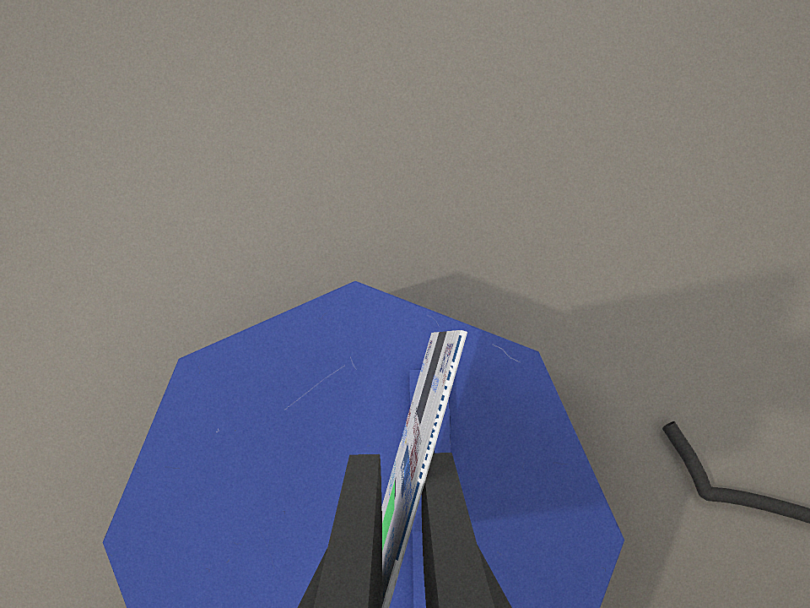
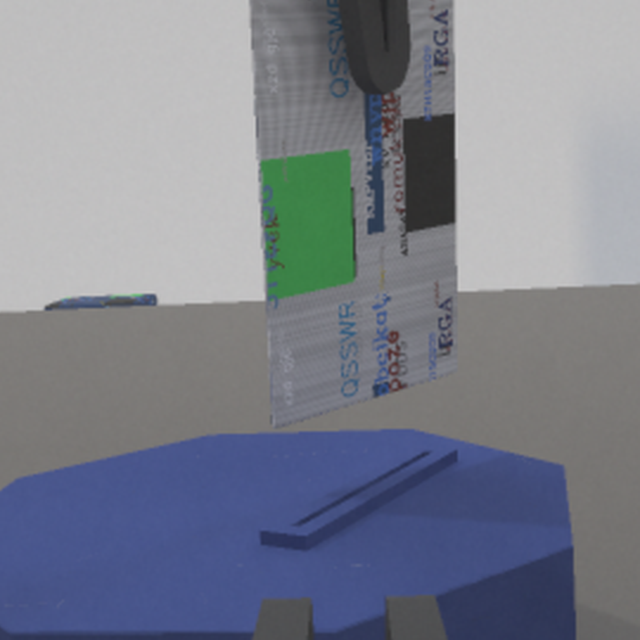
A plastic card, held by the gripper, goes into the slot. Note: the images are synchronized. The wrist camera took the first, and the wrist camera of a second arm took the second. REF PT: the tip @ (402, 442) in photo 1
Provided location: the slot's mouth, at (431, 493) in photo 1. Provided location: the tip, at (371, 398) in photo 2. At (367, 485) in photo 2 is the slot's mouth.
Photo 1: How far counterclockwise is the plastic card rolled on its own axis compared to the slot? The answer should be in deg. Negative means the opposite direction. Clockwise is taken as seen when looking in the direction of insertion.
-17
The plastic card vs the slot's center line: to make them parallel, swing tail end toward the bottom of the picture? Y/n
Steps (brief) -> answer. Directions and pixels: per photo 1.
Tip at (402, 442)
50 mm back along its center line: (403, 482)
If it were straight, that would be at (382, 464)
The difference has a component of 17.8 px toward the bottom of the picture
At about 5.88 px/mm, that's 17.8 / 5.88 = 3.0 mm
Its tail end leans asin(3.0 / 50) = 3° that way, so its tip points toward the top of the picture
=> no
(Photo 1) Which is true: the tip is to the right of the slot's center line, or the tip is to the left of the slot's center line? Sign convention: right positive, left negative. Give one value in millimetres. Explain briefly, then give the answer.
Tip at (402, 442), slot at (431, 493)
Gap along the axis ≈ 14.8 mm
Pushed straight in, it lands at (406, 437)
Its miss has a component of 25.4 px left
Scale that way ≈ 3.89 px/mm
Offset = 25.4 / 3.89 = 6.5 mm
=> -6.5
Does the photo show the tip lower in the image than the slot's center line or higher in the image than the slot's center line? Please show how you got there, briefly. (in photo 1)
Tip at (402, 442), slot at (431, 493)
Gap along the axis ≈ 14.8 mm
Pushed straight in, it lands at (406, 437)
Its miss has a component of 56.1 px toward the top of the picture
Scale that way ≈ 3.96 px/mm
Offset = 56.1 / 3.96 = 14.2 mm
=> higher
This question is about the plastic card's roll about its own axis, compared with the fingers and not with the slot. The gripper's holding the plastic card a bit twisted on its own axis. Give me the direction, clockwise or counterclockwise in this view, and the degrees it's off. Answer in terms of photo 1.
Clockwise, 17°
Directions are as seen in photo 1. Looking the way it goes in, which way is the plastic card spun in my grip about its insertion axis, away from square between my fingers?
Clockwise
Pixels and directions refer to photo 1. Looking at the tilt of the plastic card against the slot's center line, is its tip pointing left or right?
left
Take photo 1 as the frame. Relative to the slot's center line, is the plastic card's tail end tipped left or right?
right
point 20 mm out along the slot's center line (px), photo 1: (429, 506)
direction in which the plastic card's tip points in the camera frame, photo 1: [-0.01, 0.04, 1.00]
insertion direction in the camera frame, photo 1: [0.06, 0.10, 0.99]
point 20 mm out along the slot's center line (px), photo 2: (361, 390)
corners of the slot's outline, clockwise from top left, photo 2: (291, 525), (424, 451), (432, 452), (300, 526)
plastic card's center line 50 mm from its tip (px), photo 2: (363, 164)
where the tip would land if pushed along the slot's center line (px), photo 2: (375, 464)
